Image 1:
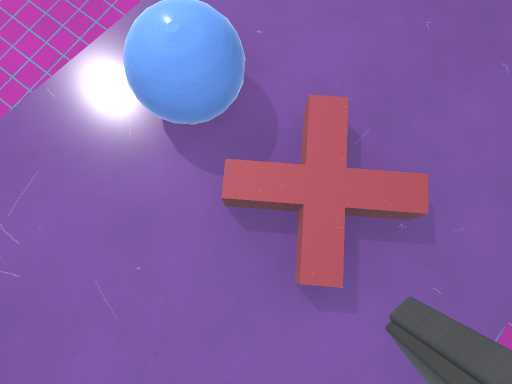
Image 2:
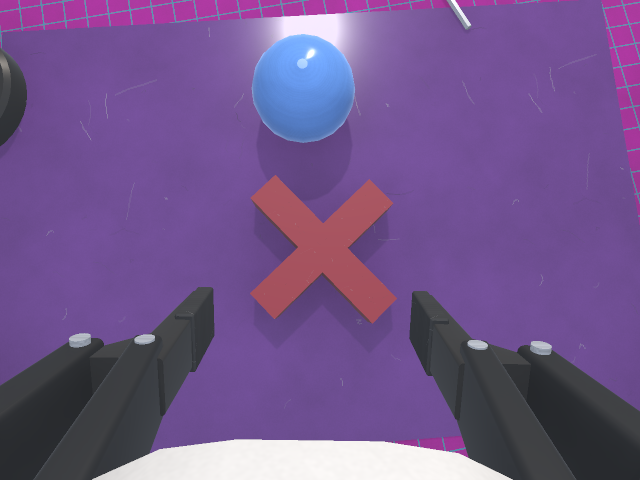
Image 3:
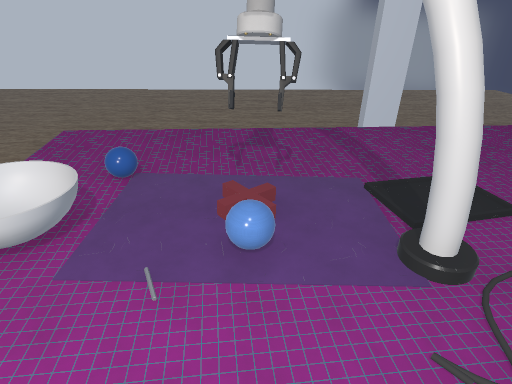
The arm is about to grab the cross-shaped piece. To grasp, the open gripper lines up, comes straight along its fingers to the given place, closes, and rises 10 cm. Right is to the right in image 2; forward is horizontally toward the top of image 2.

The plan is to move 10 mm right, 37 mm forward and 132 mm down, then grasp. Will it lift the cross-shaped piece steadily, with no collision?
Yes.

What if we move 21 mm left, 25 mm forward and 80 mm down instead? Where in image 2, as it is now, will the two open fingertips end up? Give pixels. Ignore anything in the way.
(208, 259) and (335, 262)

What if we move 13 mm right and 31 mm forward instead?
(253, 220) and (444, 224)

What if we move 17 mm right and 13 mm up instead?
(260, 312) and (474, 316)

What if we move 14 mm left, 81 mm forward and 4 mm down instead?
(185, 88) and (363, 92)

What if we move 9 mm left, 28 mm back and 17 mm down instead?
(198, 389) and (379, 392)

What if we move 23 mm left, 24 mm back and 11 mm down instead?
(153, 379) and (341, 382)

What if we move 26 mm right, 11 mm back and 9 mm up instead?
(291, 347) and (500, 351)

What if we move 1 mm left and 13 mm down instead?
(217, 311) and (399, 314)
